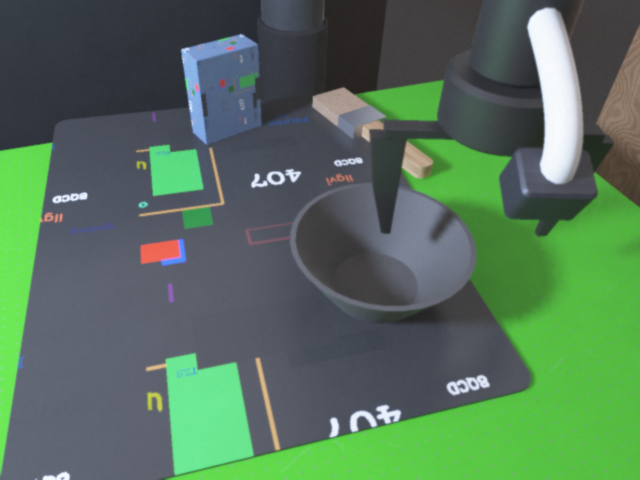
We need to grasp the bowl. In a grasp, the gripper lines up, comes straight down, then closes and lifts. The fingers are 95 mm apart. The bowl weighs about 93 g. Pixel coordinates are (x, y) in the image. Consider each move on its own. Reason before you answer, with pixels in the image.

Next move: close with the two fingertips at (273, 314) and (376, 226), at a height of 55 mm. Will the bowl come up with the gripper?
Way in: clear.
Between the pads: nothing. They close 9 mm short of it.
Answer: No

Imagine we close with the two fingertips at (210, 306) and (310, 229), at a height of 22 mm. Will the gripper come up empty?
Way in: a finger hits the bowl at (313, 201).
Answer: Yes
